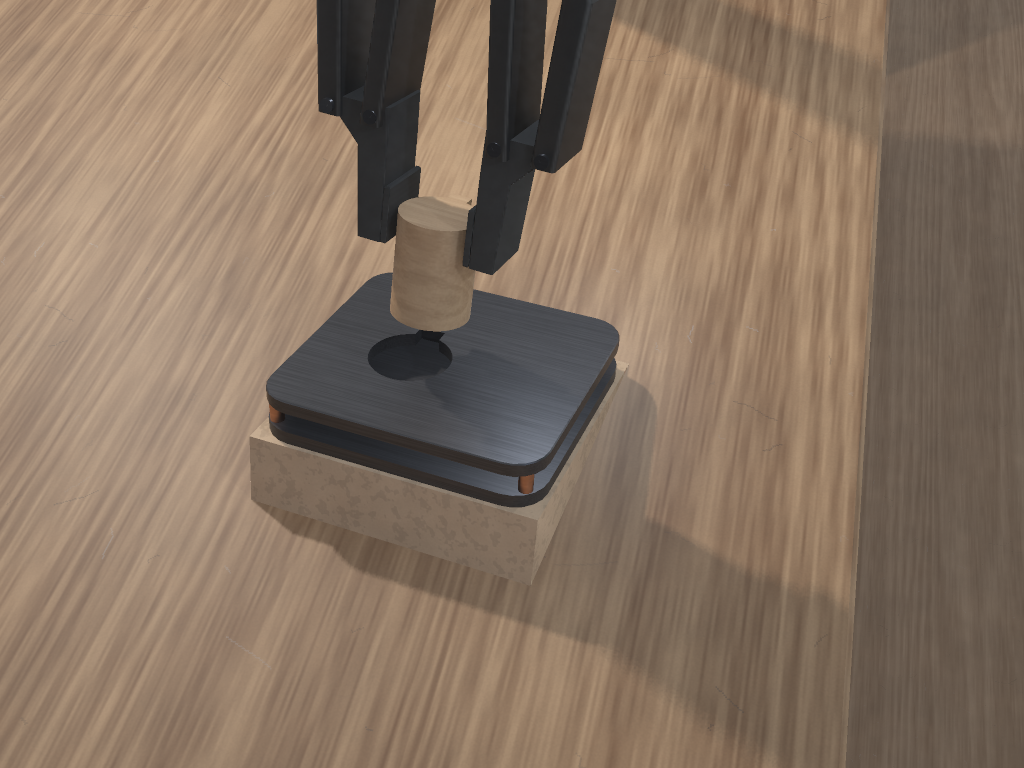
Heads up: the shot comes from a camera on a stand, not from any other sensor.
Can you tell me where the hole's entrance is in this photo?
[410, 356]

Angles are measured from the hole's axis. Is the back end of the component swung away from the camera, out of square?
Yes

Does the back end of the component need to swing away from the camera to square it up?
No

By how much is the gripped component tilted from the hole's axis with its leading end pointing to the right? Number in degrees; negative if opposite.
-5

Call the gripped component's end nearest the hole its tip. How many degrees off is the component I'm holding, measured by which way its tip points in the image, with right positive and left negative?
-5°

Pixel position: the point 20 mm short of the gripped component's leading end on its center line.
[435, 258]

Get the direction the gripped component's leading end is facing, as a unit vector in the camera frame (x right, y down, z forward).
[-0.12, 0.85, 0.51]

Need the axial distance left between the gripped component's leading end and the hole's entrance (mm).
19.0 mm

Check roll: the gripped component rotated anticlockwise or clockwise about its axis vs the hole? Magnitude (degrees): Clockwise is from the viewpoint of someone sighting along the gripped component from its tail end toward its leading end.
0°

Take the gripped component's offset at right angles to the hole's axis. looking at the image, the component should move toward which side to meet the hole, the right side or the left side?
the left side

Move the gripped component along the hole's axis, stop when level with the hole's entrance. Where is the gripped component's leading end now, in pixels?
[430, 358]

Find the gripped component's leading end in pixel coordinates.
[430, 311]

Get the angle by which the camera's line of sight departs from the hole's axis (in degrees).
56°

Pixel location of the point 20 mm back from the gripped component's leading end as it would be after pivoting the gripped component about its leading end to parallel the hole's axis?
[430, 259]

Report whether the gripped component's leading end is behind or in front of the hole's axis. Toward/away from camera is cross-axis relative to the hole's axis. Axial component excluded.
in front

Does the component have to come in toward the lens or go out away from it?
out
